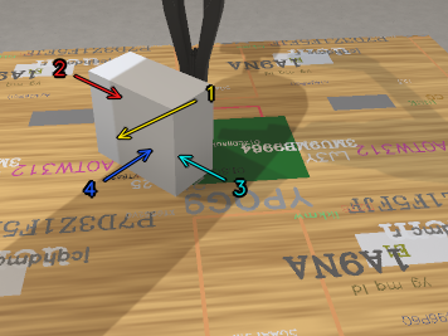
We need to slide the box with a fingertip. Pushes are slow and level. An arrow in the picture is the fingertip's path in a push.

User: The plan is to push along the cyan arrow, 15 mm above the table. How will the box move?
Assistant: It slides along with almost no turn.
